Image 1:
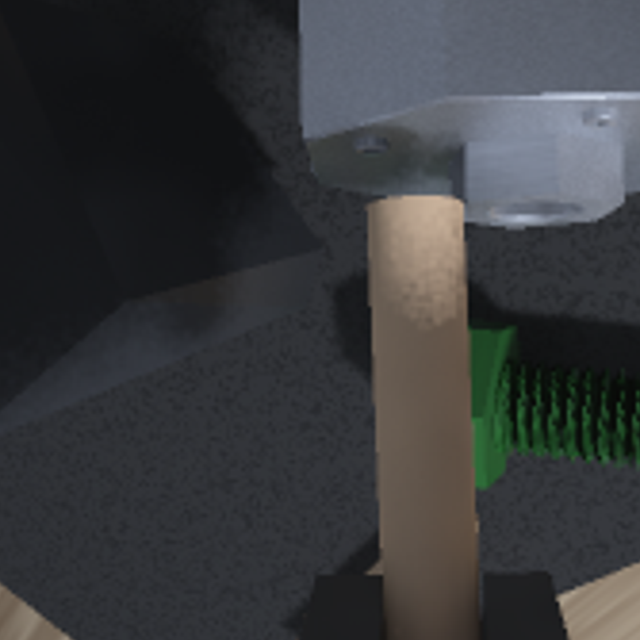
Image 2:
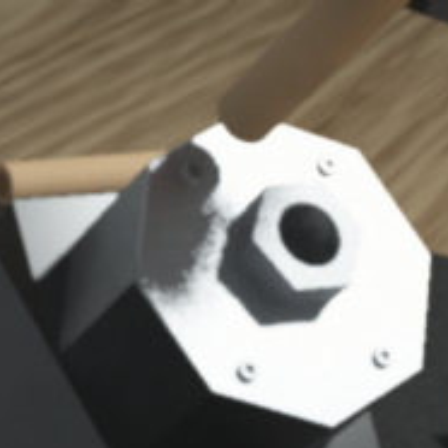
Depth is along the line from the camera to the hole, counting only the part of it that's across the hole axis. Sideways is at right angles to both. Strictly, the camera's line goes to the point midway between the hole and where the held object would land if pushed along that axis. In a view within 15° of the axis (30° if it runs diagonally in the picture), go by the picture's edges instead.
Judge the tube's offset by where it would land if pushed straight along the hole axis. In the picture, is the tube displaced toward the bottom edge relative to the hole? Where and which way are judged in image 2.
No
